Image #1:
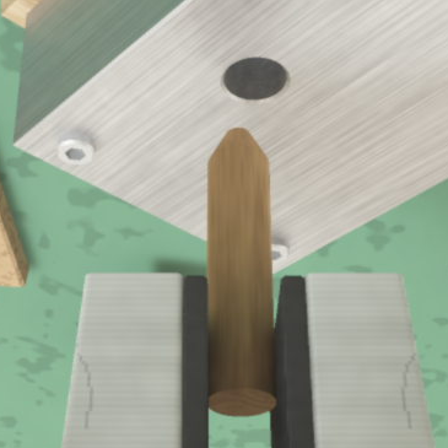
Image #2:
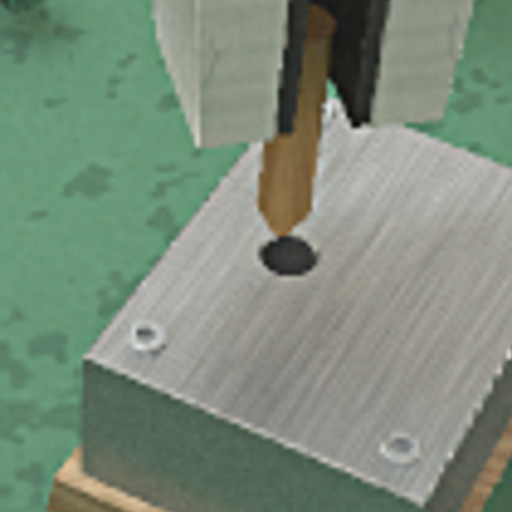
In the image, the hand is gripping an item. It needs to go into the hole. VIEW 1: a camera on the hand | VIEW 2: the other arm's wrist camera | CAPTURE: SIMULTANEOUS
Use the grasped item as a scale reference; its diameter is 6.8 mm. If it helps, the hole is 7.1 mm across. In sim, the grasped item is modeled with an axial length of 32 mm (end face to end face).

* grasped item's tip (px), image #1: (237, 135)
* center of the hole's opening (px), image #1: (255, 81)
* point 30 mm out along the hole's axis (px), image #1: (263, 314)
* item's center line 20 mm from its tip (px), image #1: (239, 292)
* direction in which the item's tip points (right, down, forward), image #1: [0.01, -0.88, 0.47]
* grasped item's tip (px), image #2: (281, 228)
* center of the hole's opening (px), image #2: (288, 254)
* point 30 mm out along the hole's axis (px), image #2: (312, 69)
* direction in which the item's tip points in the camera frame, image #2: [-0.10, 0.67, 0.74]
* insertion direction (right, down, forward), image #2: [-0.10, 0.68, 0.73]
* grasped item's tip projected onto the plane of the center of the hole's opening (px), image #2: (276, 265)
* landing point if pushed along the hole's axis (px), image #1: (236, 90)
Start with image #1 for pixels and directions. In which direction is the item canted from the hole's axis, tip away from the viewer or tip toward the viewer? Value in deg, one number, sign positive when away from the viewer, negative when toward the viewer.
-1
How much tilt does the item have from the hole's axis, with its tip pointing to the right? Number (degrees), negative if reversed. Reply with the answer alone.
0
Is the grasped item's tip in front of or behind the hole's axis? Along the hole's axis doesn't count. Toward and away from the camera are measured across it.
behind
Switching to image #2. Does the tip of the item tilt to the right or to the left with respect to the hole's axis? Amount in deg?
0 degrees
